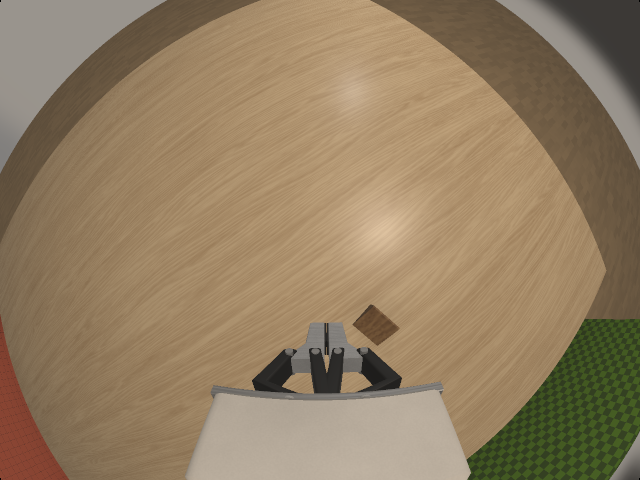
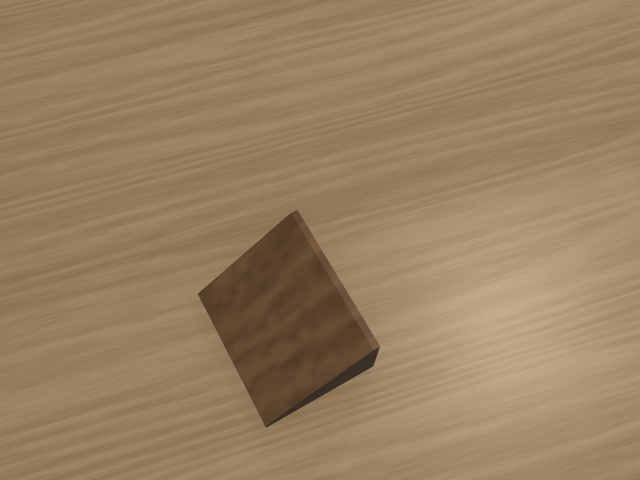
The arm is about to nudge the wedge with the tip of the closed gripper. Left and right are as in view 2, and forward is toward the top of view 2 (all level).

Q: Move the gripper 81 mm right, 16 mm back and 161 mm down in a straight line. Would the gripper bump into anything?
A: Yes.
